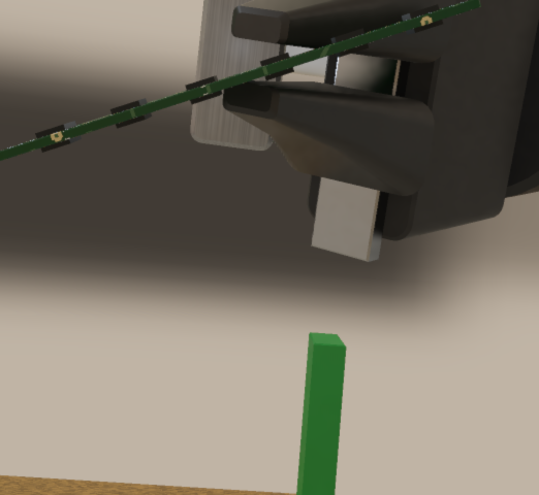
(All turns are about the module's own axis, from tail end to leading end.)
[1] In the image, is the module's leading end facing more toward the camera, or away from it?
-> toward
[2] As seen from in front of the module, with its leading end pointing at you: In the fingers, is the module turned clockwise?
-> no
